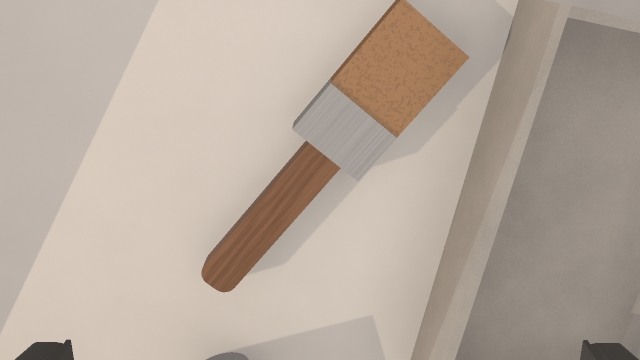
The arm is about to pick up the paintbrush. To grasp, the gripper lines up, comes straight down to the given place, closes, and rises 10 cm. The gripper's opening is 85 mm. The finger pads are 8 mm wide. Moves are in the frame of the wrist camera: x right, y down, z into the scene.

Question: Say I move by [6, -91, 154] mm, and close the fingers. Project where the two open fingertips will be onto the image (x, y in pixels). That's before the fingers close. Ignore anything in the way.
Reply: [235, 34] and [439, 34]

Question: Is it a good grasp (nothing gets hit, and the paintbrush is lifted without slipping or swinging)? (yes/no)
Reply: no

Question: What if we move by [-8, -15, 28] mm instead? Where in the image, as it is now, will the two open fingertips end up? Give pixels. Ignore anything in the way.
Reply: [90, 250] and [488, 250]

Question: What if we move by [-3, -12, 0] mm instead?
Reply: [55, 290] and [559, 291]
